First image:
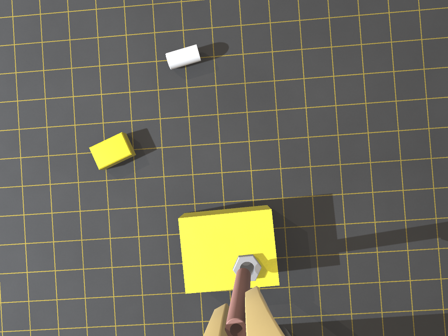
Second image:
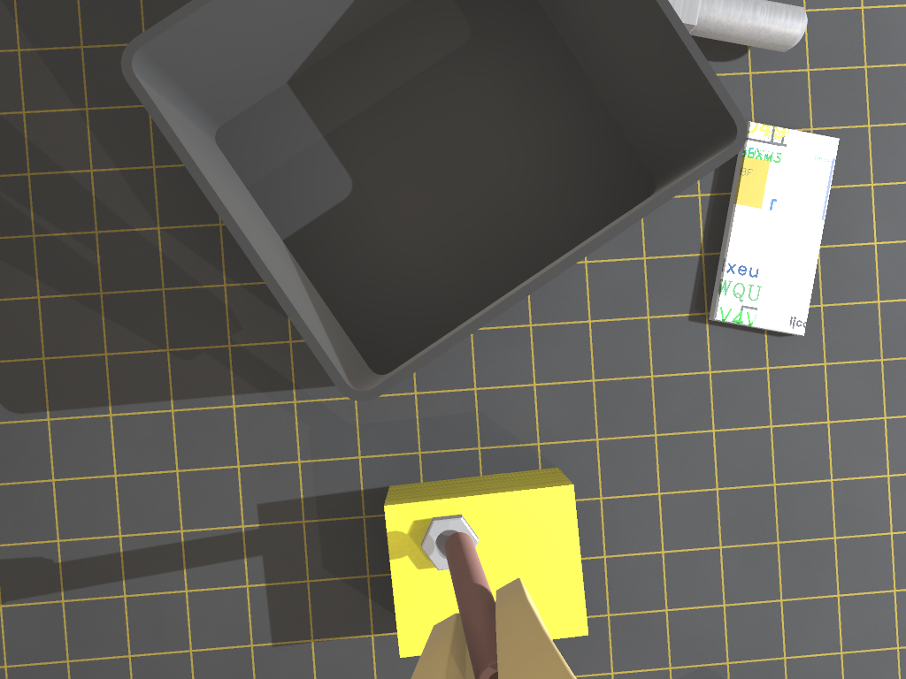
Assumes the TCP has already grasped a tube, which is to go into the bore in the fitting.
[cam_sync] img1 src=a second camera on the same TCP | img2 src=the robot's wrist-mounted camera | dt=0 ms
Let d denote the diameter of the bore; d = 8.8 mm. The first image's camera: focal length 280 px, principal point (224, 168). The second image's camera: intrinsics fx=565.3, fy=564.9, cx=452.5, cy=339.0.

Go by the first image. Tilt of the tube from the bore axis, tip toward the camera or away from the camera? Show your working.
If it were straight, the tube would be seen about 20° from end-on
It's seen about 18° from end-on
Its back end leans 20 - 18 = 2° toward the camera, so its tip points away from the camera
So: away
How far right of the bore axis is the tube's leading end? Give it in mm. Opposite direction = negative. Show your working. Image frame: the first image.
Tip at (243, 275), bore at (247, 269)
Gap along the axis ≈ 5.8 mm
Pushed straight in, it lands at (243, 271)
Its miss has a component of 4.3 px left
Scale that way ≈ 1.68 px/mm
Offset = 4.3 / 1.68 = 2.6 mm
So: -2.6
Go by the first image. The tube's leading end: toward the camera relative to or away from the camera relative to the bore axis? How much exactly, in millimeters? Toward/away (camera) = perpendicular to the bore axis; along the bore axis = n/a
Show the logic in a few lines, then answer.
The first image: tip at (243, 275), bore at (247, 269)
The second image: tip at (459, 546), bore at (450, 544)
Let g be the gap along the axis, d the offset away from the first image's camera, and s the offset to the right in the first image
s ≈ -2.6 mm
In the first image it looks 3.0 mm out along the axis: 0.33 g + 0.94 d + 0.02 s = 3.0
In the second image it looks 0.8 mm out along the axis: 0.36 g - 0.93 d + 0.04 s = 0.8
Solving: g = 5.7 mm, d = 1.2 mm
So: away, 1.2 mm
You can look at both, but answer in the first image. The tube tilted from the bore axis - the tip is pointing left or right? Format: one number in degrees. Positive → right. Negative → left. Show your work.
Tip at (243, 275)
50 mm back along its center line: (238, 317)
If it were straight, that would be at (248, 322)
The difference has a component of 9.4 px left
At about 2.53 px/mm, that's 9.4 / 2.53 = 3.7 mm
Its back end leans asin(3.7 / 50) = 4° that way, so its tip points right
So: +4
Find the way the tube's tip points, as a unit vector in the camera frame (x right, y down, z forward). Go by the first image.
[0.11, 0.05, 0.99]
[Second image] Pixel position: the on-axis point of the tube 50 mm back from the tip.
(490, 651)
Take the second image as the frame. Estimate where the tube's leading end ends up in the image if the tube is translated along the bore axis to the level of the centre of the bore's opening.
(458, 539)
